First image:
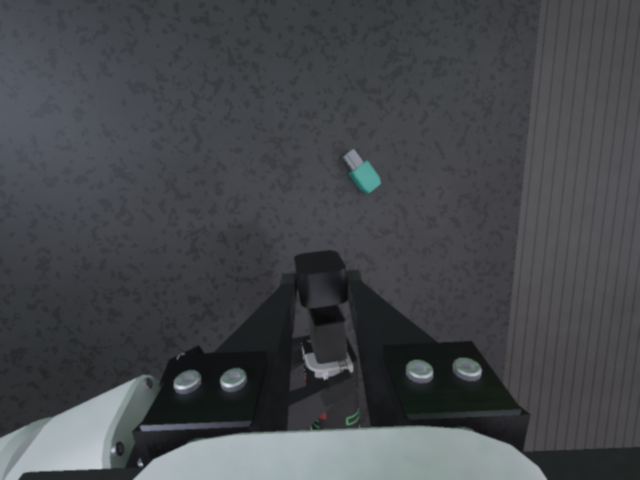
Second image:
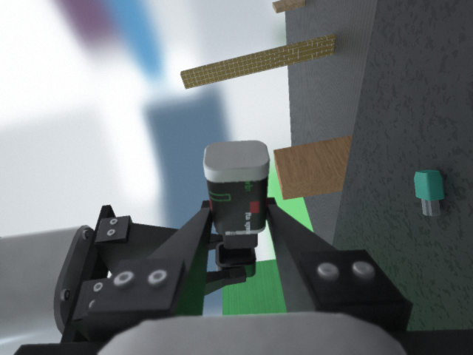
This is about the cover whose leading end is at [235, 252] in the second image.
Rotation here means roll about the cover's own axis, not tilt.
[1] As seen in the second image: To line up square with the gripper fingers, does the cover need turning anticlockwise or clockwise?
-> Anticlockwise
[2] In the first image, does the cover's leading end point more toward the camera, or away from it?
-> Away
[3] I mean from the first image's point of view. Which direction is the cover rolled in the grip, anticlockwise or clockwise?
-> Anticlockwise
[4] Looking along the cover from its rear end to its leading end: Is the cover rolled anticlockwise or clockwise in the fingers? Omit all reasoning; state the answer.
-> Anticlockwise
